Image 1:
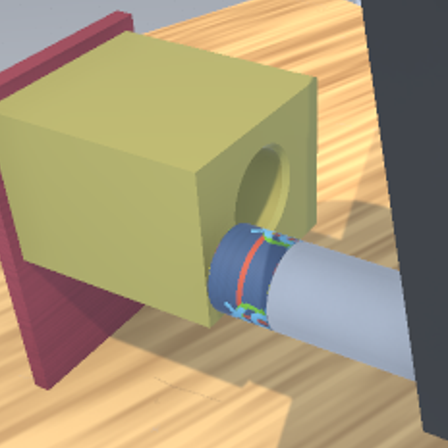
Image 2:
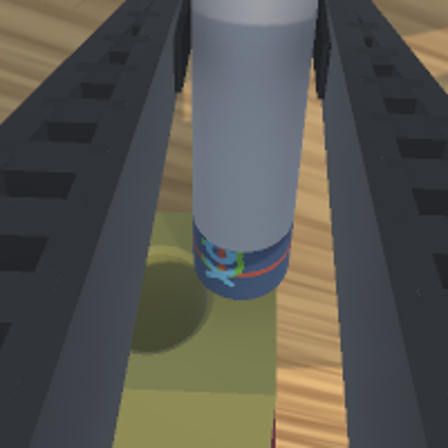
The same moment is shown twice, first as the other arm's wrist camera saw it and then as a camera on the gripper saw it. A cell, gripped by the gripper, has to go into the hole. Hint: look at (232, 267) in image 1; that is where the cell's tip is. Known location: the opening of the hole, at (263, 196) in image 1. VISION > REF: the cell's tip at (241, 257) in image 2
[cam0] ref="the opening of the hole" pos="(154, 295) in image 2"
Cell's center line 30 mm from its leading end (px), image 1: (367, 312)
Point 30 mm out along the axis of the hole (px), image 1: (396, 236)
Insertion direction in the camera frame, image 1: [-0.88, -0.34, 0.34]
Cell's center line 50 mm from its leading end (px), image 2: (252, 40)
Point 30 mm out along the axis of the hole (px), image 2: (147, 176)
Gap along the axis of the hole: 1.7 mm
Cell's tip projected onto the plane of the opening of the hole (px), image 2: (241, 263)
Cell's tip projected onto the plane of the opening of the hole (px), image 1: (225, 264)

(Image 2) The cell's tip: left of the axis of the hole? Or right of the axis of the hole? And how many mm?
Right, 16.0 mm

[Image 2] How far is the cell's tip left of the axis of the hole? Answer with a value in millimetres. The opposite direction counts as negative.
-16.0

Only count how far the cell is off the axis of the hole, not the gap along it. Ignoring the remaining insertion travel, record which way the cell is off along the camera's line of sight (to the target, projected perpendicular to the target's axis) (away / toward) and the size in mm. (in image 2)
Away, 5.8 mm
